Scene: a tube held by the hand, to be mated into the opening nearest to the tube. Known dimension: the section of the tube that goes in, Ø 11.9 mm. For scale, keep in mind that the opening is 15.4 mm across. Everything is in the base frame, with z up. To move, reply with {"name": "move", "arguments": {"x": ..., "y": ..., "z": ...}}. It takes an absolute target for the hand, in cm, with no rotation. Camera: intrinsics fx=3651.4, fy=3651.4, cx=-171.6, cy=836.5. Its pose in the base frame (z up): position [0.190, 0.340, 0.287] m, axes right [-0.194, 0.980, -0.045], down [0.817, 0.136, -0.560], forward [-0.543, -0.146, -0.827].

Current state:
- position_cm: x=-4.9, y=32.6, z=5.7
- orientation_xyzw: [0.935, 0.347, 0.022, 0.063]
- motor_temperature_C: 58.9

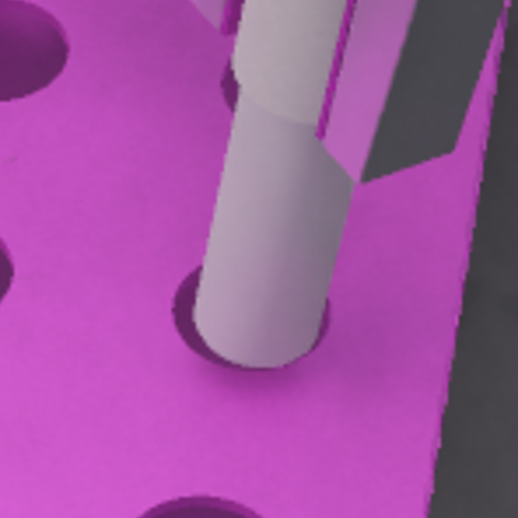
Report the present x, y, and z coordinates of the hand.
x=-4.9, y=32.6, z=5.7
